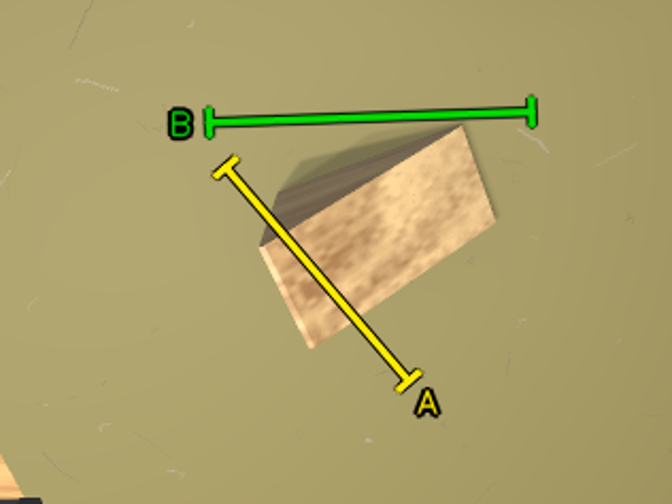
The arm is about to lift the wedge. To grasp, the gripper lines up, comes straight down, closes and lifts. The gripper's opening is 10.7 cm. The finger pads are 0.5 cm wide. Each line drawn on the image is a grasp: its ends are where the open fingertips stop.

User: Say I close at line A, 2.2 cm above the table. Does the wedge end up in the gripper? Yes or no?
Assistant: Yes
